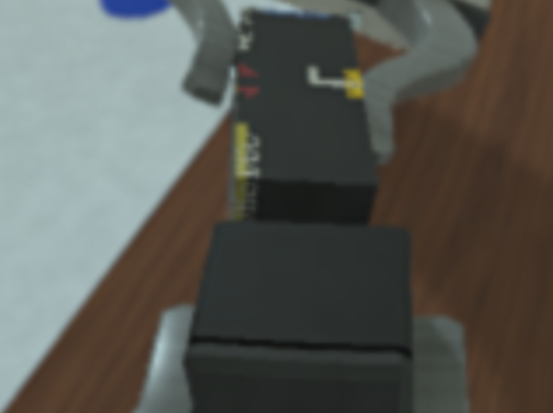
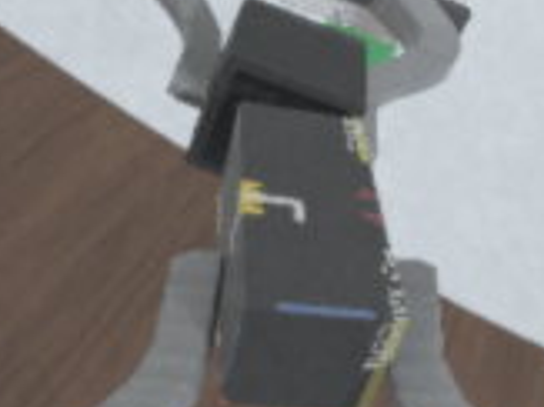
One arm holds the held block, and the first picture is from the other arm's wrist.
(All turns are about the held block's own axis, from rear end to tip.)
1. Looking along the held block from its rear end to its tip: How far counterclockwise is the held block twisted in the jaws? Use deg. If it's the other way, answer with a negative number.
-14
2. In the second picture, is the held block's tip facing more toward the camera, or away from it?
Away
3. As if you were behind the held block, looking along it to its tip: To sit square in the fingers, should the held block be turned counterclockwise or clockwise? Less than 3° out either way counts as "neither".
Counterclockwise
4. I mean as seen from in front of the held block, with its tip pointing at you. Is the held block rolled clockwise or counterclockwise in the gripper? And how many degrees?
Counterclockwise, 14°
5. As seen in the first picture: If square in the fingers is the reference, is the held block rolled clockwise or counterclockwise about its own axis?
Counterclockwise
